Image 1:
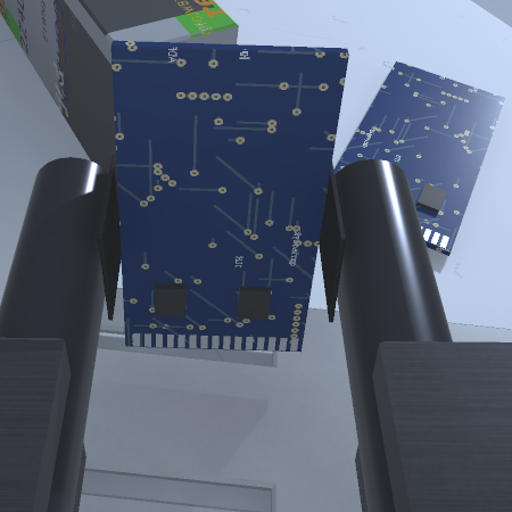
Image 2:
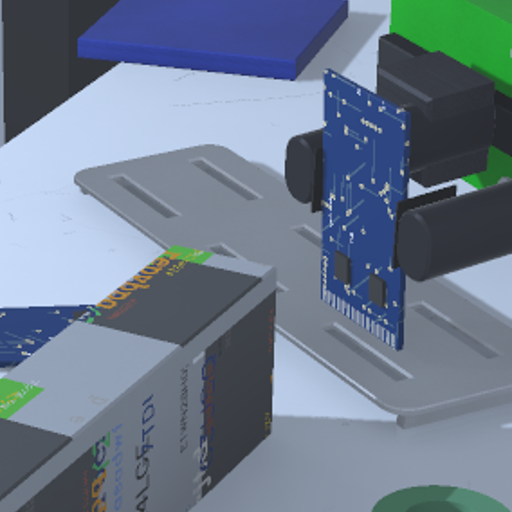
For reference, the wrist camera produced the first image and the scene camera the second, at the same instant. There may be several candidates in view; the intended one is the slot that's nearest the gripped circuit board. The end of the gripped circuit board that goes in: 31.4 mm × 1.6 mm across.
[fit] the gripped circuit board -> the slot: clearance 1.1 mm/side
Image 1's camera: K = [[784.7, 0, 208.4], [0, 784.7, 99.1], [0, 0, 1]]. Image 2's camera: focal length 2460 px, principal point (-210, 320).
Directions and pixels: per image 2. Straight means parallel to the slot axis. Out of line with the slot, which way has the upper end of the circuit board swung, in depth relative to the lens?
Toward the lens

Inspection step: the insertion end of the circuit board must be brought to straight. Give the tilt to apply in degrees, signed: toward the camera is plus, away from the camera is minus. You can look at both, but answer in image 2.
4°

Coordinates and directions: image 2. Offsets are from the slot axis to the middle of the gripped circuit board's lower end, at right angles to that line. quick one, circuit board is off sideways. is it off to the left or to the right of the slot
to the left

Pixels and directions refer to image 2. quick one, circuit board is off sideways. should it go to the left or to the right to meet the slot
to the right

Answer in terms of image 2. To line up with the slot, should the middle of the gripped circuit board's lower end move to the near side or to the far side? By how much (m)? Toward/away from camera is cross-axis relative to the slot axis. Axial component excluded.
near side, 0.0059 m

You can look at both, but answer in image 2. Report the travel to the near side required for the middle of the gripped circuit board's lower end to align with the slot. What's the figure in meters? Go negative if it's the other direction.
+0.0059

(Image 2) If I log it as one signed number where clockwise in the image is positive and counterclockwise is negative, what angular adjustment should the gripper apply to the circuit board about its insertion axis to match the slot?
3°

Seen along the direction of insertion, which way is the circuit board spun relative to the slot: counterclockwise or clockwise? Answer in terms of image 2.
It's spun counterclockwise.

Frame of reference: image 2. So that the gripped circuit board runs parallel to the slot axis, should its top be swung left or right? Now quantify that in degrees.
right, 1°
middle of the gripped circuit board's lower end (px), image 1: (213, 346)
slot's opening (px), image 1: (183, 345)
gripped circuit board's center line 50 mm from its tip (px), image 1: (225, 126)
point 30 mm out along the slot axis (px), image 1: (192, 238)
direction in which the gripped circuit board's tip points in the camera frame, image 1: [-0.03, 0.81, 0.59]
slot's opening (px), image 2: (364, 350)
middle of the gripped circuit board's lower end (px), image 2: (361, 324)
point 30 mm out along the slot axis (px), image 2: (370, 239)
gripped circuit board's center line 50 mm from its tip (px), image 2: (365, 141)
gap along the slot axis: 0.0043 m
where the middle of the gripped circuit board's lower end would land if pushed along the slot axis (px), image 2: (360, 339)
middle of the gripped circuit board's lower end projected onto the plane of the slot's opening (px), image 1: (211, 359)
